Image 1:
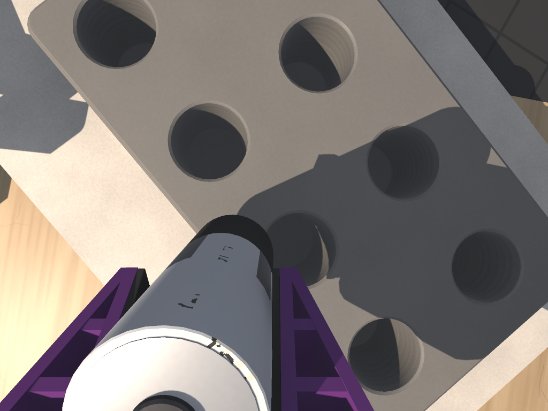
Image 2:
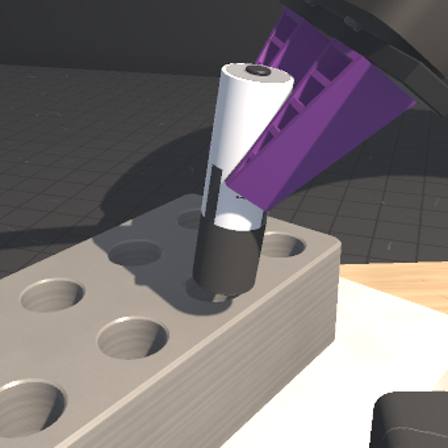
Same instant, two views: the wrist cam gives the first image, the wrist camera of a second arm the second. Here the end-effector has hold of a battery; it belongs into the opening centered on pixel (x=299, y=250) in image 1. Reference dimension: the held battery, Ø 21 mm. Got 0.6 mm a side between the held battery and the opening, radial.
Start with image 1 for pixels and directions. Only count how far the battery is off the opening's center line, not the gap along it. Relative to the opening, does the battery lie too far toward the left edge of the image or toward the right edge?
It lies too far toward the left edge.

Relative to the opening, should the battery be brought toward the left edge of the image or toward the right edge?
It should be brought toward the right edge.

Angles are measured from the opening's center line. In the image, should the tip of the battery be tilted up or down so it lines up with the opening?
down

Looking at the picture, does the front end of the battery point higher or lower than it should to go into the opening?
higher

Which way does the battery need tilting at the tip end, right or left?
Left

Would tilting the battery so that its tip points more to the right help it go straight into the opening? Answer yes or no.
no
